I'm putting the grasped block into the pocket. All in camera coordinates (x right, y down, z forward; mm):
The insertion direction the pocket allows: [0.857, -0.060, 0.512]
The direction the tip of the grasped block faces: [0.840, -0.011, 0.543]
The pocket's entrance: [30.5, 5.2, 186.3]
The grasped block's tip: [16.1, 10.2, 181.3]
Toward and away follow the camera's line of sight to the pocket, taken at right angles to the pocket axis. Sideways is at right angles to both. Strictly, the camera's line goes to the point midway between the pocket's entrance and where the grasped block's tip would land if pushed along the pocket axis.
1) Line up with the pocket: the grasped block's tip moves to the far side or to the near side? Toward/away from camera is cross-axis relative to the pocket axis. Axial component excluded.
Near side
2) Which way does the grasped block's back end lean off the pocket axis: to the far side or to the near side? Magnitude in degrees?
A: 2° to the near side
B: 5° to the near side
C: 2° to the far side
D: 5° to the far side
A
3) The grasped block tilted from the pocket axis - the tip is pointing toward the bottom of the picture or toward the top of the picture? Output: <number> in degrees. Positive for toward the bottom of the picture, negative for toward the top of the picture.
+3
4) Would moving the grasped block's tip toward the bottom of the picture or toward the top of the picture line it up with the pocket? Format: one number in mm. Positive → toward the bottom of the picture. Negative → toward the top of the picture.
-3.8
